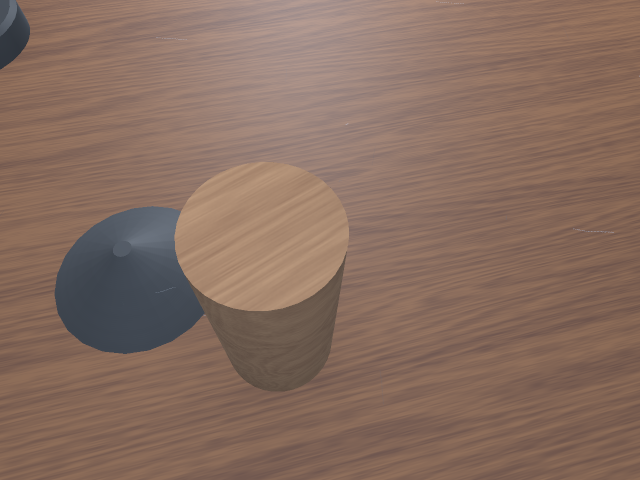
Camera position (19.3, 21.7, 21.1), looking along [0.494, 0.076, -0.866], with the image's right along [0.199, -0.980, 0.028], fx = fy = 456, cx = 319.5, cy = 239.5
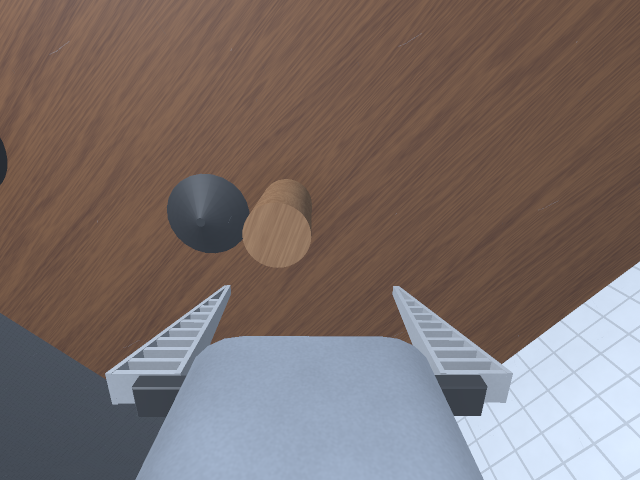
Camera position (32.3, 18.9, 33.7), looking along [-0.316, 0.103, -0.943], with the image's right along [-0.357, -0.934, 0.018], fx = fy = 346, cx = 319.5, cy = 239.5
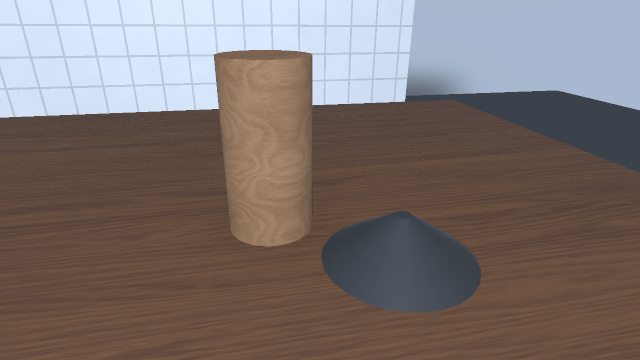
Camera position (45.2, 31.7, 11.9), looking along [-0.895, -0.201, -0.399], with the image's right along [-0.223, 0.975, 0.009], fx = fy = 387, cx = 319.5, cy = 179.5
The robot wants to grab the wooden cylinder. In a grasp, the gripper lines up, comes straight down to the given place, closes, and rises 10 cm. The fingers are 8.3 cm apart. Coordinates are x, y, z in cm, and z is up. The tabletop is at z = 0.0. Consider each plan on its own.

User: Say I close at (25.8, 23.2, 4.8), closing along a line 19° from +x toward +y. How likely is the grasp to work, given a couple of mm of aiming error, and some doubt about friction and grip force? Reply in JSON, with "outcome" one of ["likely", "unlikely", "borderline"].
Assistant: {"outcome": "likely"}

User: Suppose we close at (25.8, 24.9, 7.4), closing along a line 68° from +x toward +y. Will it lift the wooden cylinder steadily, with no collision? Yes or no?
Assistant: Yes

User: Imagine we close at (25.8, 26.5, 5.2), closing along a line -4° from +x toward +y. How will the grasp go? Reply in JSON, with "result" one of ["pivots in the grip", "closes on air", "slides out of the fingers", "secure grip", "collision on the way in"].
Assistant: {"result": "slides out of the fingers"}

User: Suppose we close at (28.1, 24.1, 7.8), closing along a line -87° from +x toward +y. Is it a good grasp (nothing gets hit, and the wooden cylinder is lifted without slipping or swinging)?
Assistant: No.

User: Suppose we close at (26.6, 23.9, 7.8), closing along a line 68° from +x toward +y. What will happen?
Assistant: It's held firmly, and lifts cleanly.

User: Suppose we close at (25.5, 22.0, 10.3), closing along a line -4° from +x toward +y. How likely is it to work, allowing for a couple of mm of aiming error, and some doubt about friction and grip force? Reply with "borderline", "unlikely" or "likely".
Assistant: unlikely

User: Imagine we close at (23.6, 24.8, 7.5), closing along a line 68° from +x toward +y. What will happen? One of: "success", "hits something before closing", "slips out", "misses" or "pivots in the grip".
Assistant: slips out

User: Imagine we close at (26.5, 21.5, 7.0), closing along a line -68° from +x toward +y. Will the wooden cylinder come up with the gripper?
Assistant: No.

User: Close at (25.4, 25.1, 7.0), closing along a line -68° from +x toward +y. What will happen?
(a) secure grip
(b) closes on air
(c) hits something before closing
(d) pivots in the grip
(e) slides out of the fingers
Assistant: a

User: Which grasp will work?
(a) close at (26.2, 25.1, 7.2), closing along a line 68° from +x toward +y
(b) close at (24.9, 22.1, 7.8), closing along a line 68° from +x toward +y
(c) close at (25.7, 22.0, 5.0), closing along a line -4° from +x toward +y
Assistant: (a)
